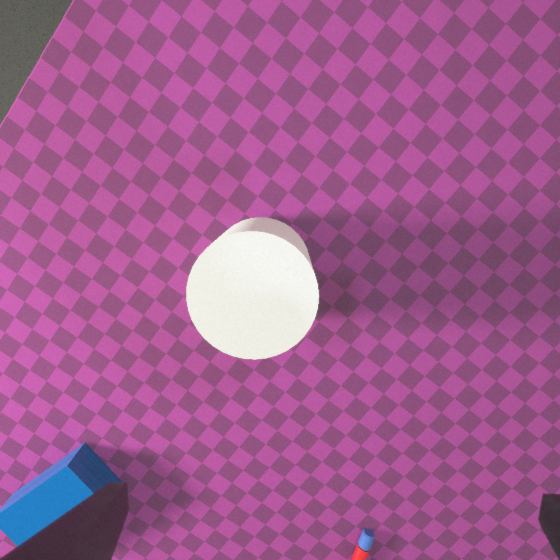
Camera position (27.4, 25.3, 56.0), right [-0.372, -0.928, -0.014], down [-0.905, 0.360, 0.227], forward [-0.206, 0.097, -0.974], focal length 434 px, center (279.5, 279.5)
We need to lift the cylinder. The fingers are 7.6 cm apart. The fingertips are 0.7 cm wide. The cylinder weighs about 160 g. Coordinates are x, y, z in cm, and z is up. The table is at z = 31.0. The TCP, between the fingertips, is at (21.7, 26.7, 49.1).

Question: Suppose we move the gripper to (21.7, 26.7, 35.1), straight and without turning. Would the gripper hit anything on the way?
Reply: Yes.

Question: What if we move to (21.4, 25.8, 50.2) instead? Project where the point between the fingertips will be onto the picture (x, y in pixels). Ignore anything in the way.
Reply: (399, 551)
